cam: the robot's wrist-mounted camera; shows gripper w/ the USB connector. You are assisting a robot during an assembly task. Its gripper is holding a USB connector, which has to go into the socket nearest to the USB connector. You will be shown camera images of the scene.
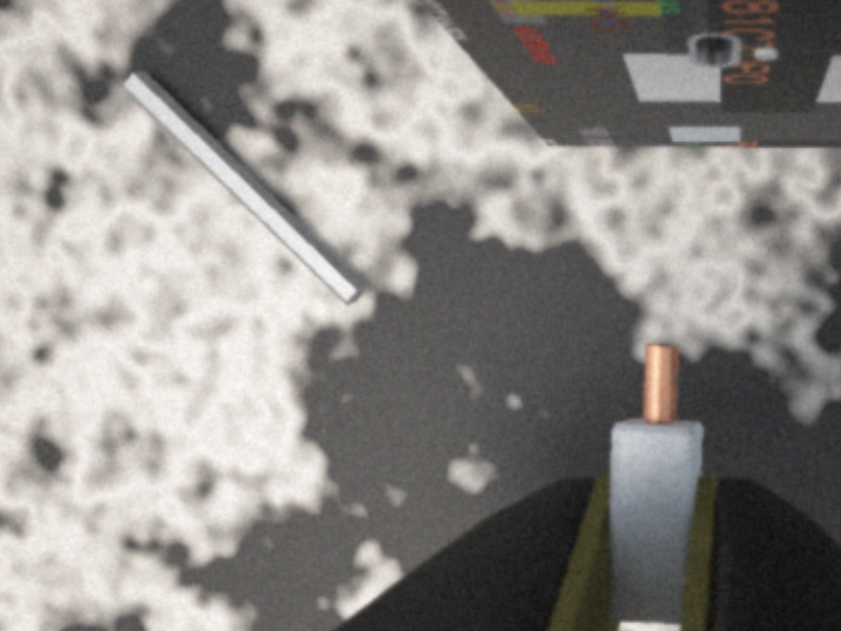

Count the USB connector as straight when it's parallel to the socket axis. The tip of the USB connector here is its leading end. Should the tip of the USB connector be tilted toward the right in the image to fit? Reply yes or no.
no
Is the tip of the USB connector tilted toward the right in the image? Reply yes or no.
yes
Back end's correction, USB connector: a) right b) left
a
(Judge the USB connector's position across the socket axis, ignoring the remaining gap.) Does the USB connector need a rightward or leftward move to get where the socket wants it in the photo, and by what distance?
Rightward, 5 mm
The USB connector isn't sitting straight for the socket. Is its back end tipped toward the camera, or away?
Toward
